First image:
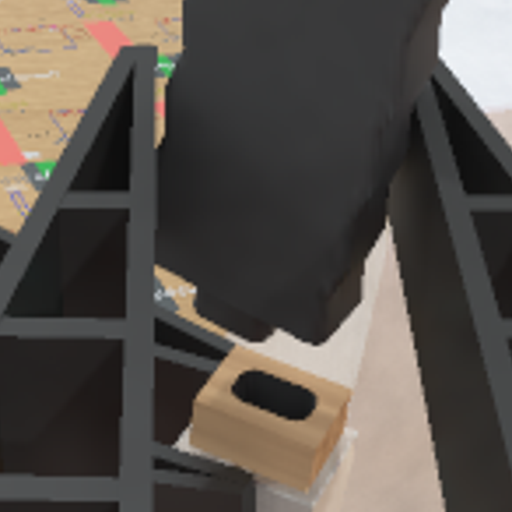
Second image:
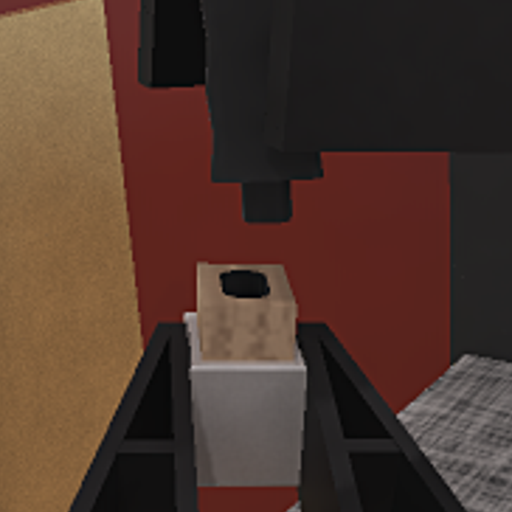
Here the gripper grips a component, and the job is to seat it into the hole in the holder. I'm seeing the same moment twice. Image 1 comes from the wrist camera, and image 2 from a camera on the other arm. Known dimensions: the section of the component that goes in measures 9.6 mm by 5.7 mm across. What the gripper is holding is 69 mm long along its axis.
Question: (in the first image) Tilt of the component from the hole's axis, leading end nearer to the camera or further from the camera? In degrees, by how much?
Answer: Nearer, 2.2°
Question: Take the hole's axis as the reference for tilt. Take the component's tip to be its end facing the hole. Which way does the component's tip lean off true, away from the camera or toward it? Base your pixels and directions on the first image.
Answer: Toward
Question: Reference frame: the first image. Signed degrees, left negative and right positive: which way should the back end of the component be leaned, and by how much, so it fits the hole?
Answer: -5.9°
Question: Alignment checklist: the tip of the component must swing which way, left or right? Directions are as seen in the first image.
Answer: right
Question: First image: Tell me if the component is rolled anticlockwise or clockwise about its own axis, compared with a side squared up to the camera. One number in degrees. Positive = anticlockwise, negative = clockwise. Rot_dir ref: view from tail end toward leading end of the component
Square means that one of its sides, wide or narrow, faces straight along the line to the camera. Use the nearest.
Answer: -19.6
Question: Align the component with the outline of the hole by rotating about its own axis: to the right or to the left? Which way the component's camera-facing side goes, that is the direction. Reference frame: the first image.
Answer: Right
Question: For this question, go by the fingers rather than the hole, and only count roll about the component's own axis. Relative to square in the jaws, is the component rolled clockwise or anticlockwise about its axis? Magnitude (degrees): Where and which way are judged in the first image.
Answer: Clockwise, 31.4°
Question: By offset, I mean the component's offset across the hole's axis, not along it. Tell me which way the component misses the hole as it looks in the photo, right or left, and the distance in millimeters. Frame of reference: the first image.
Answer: Left, 6 millimeters
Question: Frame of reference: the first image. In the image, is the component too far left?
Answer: Yes
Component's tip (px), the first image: [234, 317]
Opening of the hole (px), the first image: [274, 394]
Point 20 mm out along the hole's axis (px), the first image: [297, 256]
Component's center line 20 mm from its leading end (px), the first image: [275, 166]
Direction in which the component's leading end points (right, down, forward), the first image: [-0.17, 0.85, 0.50]
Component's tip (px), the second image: [267, 215]
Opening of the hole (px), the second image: [244, 283]
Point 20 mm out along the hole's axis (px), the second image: [249, 125]
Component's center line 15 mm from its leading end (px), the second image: [260, 87]
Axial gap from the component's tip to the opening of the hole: 11 mm
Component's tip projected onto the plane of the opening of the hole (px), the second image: [263, 299]
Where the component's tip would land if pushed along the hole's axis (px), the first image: [225, 387]
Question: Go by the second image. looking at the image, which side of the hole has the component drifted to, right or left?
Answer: right
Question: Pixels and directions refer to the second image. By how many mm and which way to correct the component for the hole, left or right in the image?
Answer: 2 mm left
